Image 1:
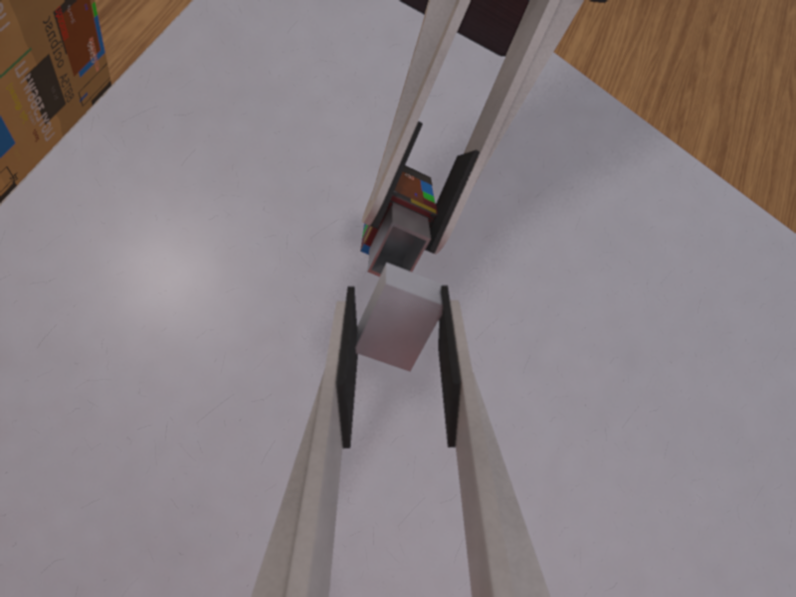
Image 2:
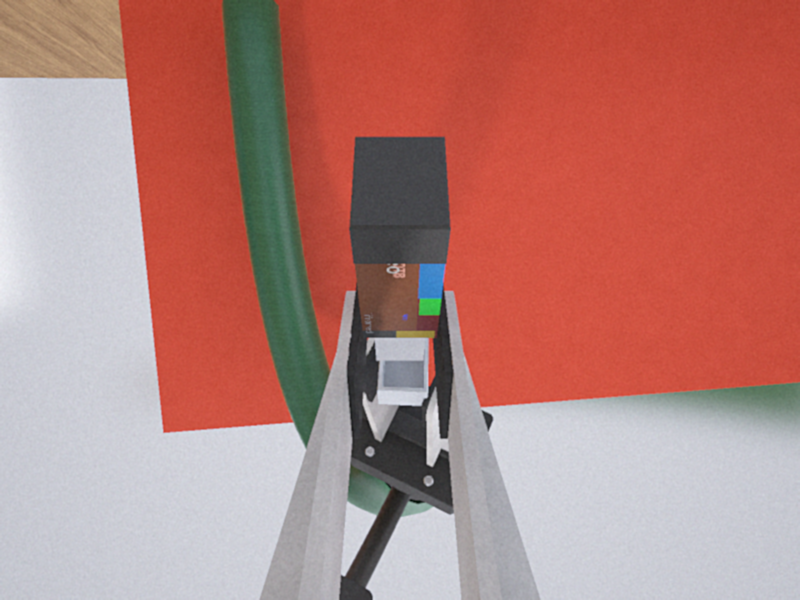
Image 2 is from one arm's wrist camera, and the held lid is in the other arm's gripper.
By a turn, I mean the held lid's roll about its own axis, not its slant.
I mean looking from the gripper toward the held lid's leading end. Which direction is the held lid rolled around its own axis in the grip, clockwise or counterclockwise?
Clockwise
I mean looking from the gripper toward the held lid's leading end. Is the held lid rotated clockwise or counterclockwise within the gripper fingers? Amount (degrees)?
Clockwise, 24°
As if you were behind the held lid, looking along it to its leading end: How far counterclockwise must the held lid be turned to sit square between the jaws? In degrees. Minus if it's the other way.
24
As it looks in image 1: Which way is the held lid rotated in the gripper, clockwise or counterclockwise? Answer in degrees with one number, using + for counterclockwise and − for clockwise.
-24
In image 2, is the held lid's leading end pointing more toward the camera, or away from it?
Toward
